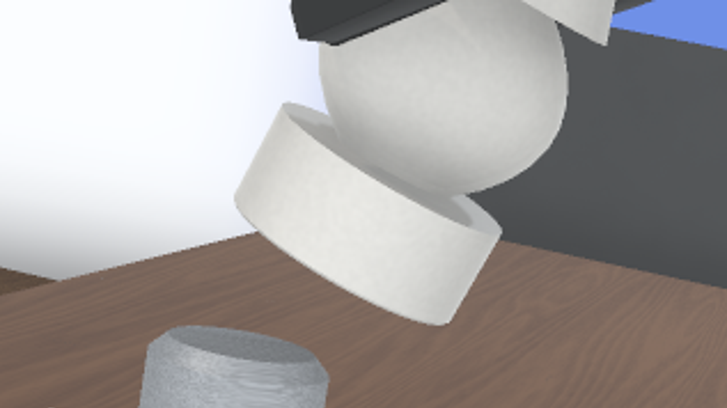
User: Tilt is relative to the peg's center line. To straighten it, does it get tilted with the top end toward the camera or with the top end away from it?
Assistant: Top away

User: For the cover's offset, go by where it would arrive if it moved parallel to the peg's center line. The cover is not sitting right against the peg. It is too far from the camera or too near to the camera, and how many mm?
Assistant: Too far from the camera, by 4 mm.

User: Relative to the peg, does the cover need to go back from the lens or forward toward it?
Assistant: Forward toward the lens, 4 mm.

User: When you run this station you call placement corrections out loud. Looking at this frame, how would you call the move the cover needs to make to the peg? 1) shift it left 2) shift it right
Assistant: 1

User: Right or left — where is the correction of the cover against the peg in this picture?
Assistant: Left

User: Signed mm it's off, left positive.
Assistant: -9 mm

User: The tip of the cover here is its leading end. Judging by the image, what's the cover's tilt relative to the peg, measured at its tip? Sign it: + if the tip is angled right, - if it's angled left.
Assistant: -19.0°

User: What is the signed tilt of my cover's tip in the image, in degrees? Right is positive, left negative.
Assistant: -19.0°
